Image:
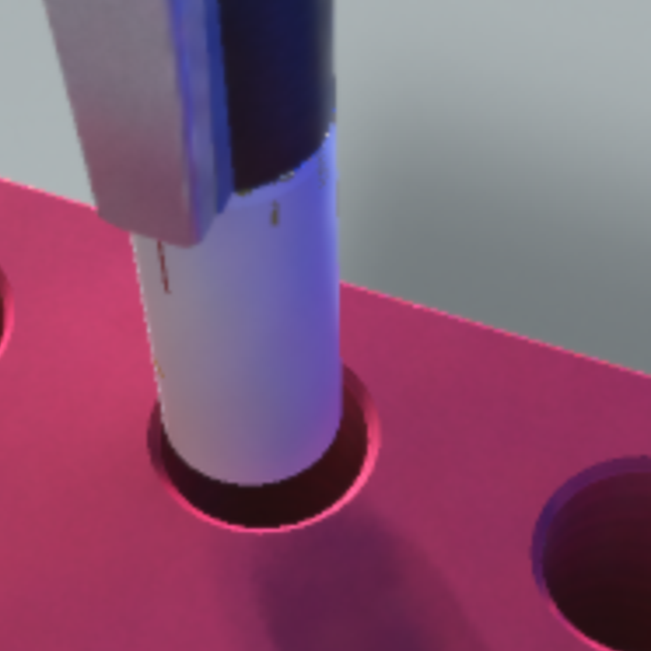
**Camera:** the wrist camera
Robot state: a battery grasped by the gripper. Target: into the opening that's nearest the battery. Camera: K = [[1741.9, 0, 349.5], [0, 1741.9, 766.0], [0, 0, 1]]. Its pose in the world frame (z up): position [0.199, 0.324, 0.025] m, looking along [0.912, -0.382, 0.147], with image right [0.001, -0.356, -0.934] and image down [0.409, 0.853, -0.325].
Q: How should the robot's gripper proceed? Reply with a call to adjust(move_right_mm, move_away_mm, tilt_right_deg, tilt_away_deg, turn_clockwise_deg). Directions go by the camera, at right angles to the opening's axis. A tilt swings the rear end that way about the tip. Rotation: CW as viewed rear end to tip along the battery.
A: adjust(0.8, -0.5, 0, 0, 0)
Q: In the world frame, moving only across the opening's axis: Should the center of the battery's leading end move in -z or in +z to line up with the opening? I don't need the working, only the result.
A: -z
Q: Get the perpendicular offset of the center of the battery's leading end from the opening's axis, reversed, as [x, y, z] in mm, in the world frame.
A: [0.0, 0.1, -0.9]
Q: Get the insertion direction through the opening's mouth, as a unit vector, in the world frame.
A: [1.00, 0.00, 0.00]
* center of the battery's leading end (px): [252, 412]
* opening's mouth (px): [263, 433]
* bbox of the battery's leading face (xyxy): [163, 340, 341, 487]
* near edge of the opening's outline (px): [271, 522]
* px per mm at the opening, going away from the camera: 10.2
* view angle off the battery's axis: 36 degrees
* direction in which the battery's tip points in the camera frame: [0.01, 0.41, 0.91]
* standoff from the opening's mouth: 2.2 mm
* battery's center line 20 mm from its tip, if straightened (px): [237, 242]
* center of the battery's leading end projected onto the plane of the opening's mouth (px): [253, 428]
